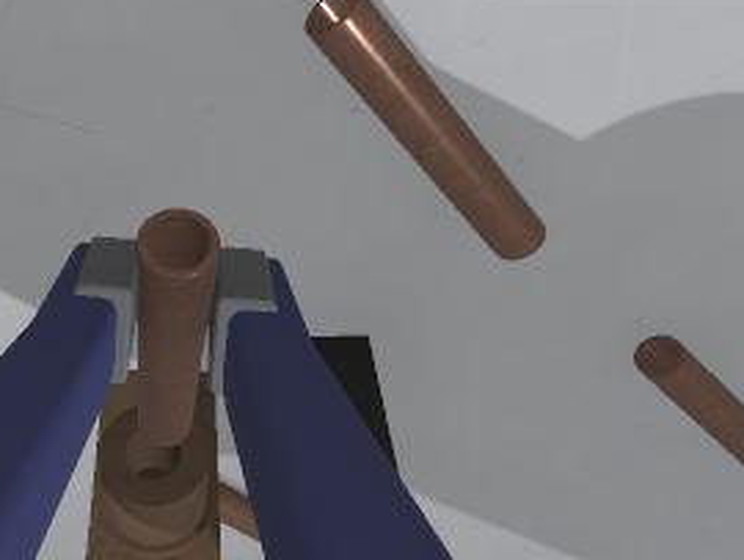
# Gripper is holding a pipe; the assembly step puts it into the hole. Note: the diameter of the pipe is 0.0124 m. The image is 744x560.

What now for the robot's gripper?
Swing the pipe's tail end 12.7 deg away from the viewer, pivoting on its tip. Shift the pipe 3.1 mm to the left. Then slide it straight in.
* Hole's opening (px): (152, 452)
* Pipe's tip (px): (164, 420)
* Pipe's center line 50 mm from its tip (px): (172, 324)
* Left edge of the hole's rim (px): (124, 453)
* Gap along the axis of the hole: 13.1 mm
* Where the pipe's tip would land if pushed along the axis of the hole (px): (165, 450)
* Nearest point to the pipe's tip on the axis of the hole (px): (151, 422)
